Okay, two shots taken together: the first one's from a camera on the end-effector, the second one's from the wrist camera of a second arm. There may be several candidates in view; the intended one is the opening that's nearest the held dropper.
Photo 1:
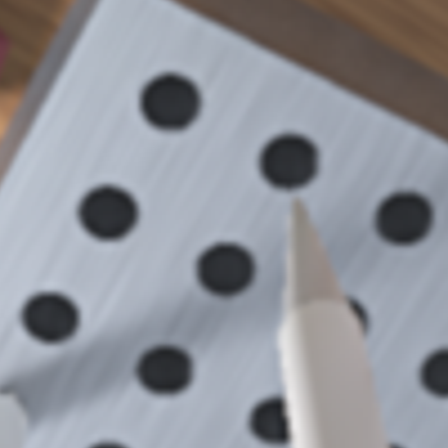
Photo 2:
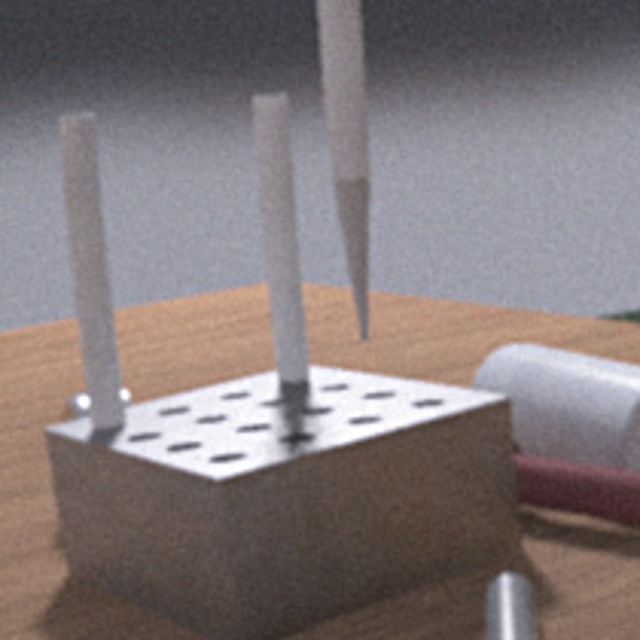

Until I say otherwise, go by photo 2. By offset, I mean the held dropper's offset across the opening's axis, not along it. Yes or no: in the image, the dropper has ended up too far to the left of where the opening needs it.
No
